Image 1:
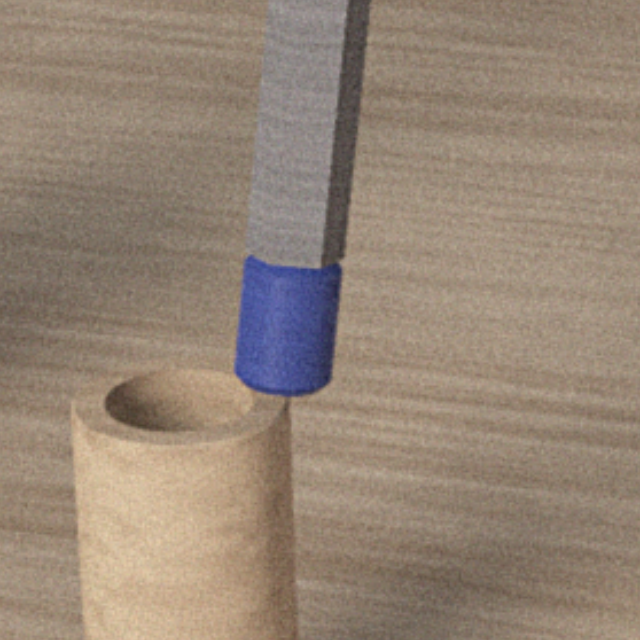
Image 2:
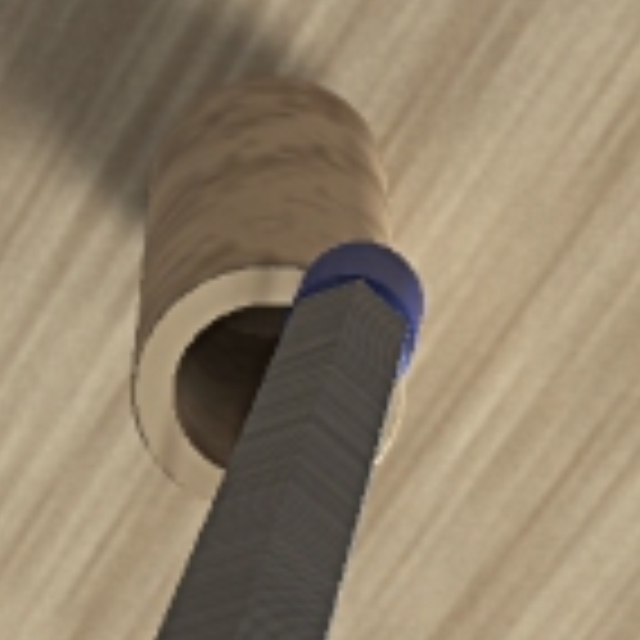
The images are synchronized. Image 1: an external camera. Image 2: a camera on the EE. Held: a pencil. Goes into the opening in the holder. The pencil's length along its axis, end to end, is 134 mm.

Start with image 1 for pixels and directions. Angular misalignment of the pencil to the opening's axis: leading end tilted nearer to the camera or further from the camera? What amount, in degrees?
8° nearer

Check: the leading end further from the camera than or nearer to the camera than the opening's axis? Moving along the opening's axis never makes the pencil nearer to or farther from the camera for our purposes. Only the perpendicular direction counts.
Nearer

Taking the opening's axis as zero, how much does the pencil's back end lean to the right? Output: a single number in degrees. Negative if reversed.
7
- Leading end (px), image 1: (281, 384)
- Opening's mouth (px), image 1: (179, 399)
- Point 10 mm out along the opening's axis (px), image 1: (175, 309)
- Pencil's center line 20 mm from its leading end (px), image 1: (301, 190)
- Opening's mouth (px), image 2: (267, 393)
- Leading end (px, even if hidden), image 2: (361, 300)
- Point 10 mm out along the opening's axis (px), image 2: (268, 444)
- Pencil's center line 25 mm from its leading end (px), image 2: (332, 384)
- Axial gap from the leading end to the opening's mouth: 3.7 mm
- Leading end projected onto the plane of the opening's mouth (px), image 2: (359, 282)
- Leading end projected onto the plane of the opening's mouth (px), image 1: (283, 418)

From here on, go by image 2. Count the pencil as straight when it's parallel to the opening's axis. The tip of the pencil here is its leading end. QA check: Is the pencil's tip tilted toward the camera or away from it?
The tip is tilted 9° away from the camera.
